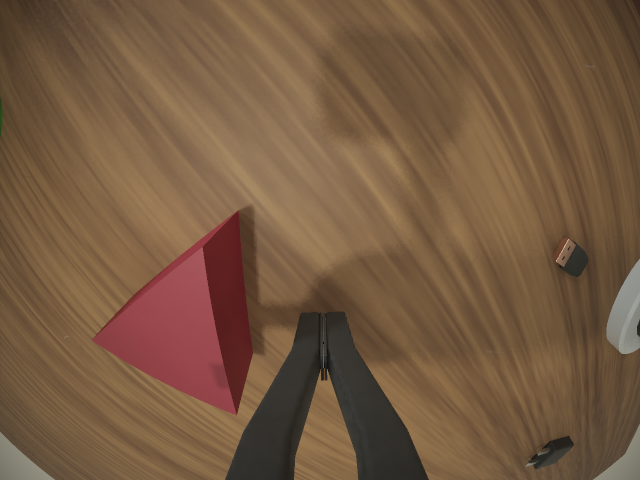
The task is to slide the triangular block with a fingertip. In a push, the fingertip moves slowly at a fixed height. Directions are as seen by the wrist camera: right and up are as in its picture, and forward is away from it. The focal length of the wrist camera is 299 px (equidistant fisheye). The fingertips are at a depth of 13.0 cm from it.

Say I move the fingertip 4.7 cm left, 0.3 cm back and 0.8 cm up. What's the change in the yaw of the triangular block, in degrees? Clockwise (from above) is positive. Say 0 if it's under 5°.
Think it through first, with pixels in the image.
The push goes from (323, 324) to (218, 306).
In the image, it goes mostly left.
The center of mass is at (188, 316). Projected to the push's height, it's at (198, 300).
The push's line passes through the center of mass.
Pushing left, through the center of mass, slides it with almost no turn.
Answer: 0

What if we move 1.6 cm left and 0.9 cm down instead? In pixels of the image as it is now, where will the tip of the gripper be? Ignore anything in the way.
(287, 343)

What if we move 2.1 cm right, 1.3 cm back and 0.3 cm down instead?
(376, 338)
